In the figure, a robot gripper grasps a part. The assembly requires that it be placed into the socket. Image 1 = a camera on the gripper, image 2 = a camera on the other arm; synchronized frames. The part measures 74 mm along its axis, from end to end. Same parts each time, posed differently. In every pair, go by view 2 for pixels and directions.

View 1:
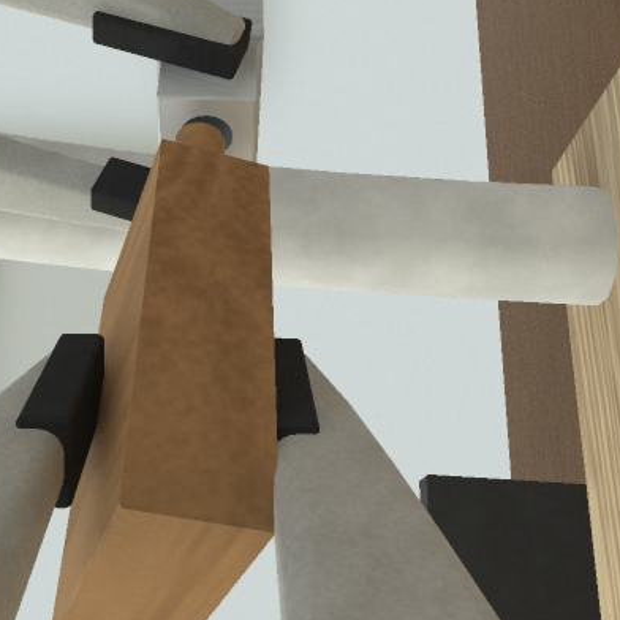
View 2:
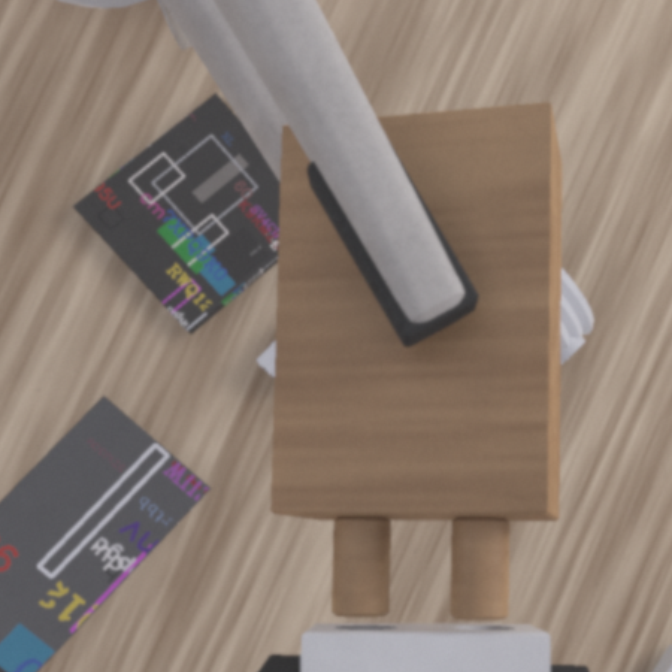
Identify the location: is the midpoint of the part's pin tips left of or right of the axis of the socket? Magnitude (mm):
Left, 1 mm

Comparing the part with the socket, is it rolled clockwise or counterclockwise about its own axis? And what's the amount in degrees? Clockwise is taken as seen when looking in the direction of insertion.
Clockwise, 17°

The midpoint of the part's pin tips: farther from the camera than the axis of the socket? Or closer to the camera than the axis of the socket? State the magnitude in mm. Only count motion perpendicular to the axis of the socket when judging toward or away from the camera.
Closer, 4 mm

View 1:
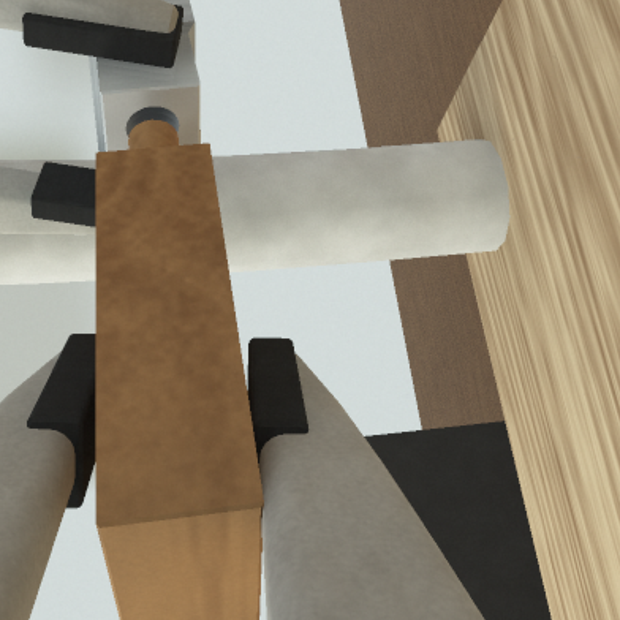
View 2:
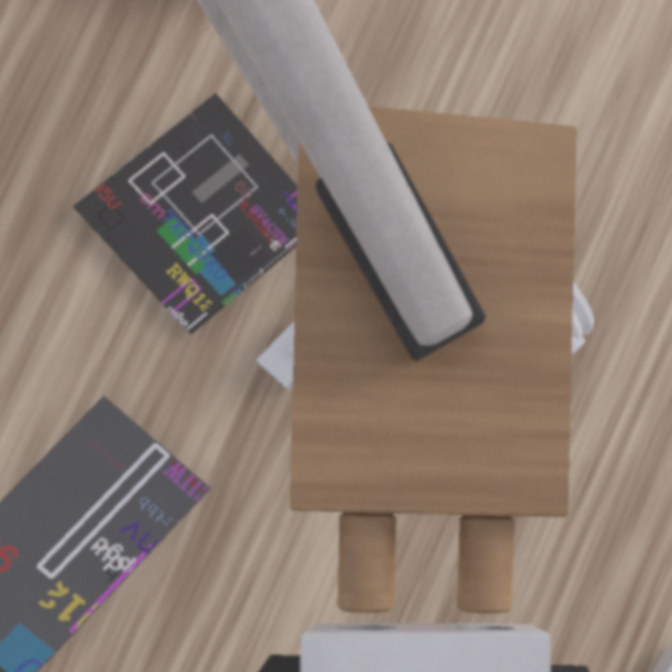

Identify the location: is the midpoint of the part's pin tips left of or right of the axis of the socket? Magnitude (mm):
0 mm

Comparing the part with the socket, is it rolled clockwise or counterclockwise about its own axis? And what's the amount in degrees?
Counterclockwise, 2°

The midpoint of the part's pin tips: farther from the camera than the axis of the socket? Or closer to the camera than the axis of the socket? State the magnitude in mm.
0 mm
